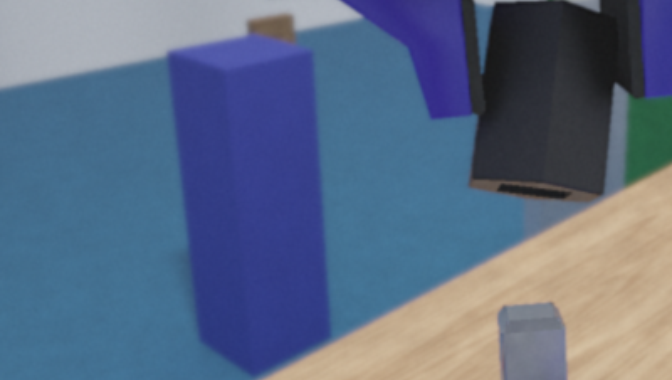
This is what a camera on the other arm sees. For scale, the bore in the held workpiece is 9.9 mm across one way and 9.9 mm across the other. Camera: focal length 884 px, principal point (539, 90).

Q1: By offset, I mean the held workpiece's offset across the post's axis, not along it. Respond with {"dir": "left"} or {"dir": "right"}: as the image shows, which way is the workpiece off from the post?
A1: {"dir": "right"}
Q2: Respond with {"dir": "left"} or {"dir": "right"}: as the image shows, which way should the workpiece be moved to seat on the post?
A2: {"dir": "left"}
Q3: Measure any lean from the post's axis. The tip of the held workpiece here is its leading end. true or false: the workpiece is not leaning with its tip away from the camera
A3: true
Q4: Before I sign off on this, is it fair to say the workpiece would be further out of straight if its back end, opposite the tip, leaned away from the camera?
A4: Yes
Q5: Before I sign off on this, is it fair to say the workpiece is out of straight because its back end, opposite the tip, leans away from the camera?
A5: Yes
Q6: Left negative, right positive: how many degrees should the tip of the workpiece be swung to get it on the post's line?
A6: 9°
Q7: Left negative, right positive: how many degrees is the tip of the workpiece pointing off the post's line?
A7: -9°
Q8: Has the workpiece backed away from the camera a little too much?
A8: No
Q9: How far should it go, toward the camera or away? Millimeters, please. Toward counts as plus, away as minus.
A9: -6.5 mm
